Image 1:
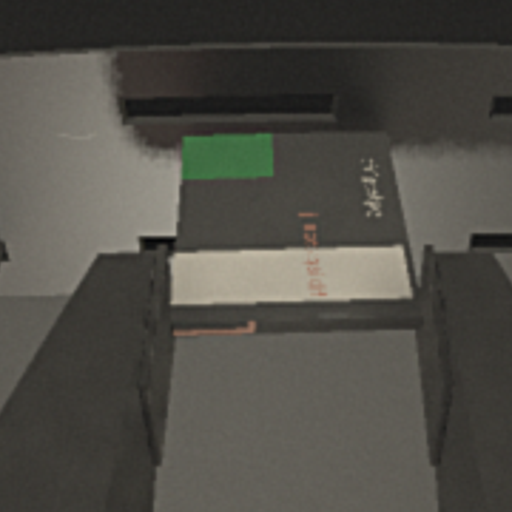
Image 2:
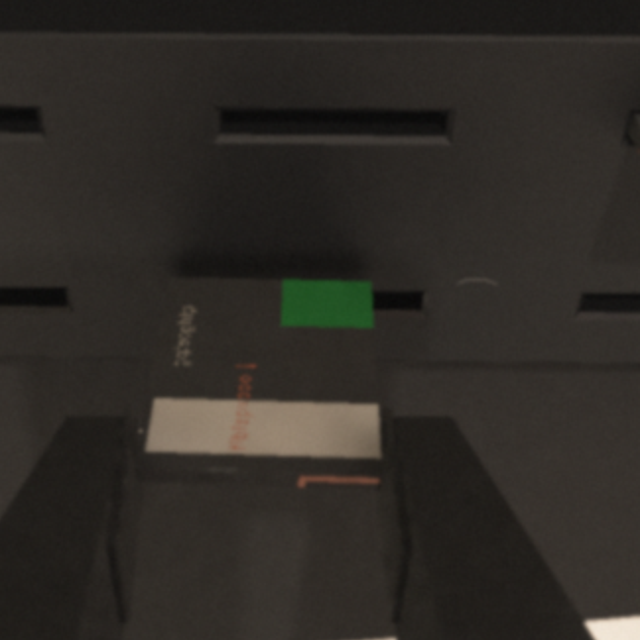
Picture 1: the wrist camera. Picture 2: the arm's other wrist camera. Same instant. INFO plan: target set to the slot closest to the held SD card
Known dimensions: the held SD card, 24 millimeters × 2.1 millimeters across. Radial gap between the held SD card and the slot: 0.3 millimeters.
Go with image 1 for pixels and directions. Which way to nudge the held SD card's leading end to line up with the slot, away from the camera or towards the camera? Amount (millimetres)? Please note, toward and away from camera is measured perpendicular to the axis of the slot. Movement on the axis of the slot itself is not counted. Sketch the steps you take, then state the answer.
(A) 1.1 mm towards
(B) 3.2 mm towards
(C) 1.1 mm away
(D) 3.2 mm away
Image 1: leading end at [285, 140], slot at [228, 108]
Image 2: leading end at [269, 285], slot at [323, 303]
Let g be the gap along the axis, d the offset away from image 1's camera, and s the offset to the right in image 1
s ≈ 6.8 mm
In image 1 it looks 3.3 mm out along the axis: 0.58 g + 0.81 d - 0.04 s = 3.3
In image 2 it looks -2.5 mm out along the axis: 0.54 g - 0.84 d - 0.11 s = -2.5
Solving: g = 1.7 mm, d = 3.2 mm
Answer: B
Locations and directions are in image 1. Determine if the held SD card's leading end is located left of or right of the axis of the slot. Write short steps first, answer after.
Leading end at [285, 140], slot at [228, 108]
Gap along the axis ≈ 1.7 mm
Pushed straight in, it lands at [285, 131]
Its miss has a component of 57.3 px right
Scale that way ≈ 8.41 px/mm
Offset = 57.3 / 8.41 = 6.8 mm
Answer: Right
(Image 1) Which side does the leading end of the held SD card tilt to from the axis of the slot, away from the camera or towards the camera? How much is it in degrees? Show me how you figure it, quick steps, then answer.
If it were straight, the held SD card would be seen about 37° from end-on
It's seen about 33° from end-on
Its back end leans 37 - 33 = 4° towards the camera, so its leading end points away from the camera
Answer: 4° away
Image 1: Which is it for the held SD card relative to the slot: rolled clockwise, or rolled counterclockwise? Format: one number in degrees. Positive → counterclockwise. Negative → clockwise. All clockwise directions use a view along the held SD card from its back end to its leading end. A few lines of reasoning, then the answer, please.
Across its leading end, its midline runs from [184, 143] to [385, 138]
Matched to the slot, that would run from [184, 143] to [385, 138]
So it's rolled about 0°
Answer: 0
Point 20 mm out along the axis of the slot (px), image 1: [222, 221]
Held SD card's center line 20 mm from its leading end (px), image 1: [292, 246]
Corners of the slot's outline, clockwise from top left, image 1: [124, 102], [332, 98], [332, 116], [126, 120]
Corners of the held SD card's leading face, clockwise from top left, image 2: [169, 276], [370, 280], [369, 295], [170, 290]
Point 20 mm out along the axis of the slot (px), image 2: [329, 404]
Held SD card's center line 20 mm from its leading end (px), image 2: [262, 397]
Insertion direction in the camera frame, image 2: [0.02, -0.70, 0.72]
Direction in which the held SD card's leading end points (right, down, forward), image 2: [0.04, -0.74, 0.67]
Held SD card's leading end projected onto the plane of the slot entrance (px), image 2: [269, 278]
